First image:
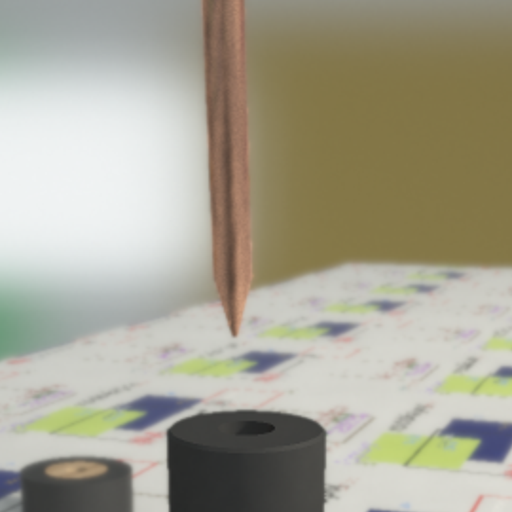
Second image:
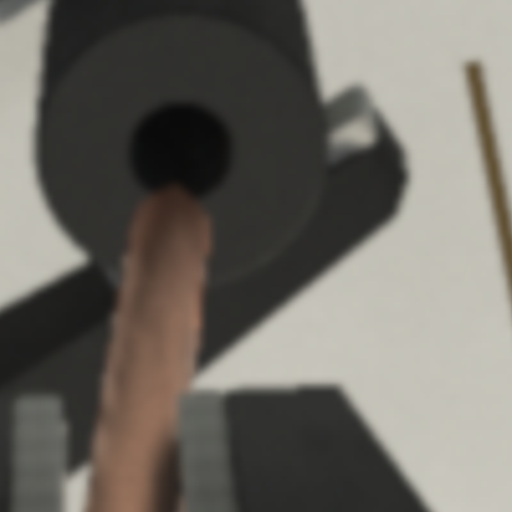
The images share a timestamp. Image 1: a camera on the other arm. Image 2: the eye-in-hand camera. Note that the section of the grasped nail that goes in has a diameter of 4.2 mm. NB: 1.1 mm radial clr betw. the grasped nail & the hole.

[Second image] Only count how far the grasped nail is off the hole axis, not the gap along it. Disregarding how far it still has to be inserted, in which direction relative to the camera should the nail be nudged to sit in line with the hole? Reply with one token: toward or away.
away

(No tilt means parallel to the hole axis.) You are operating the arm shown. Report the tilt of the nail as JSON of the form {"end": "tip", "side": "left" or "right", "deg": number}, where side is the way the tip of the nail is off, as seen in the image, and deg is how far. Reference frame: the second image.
{"end": "tip", "side": "right", "deg": 3}
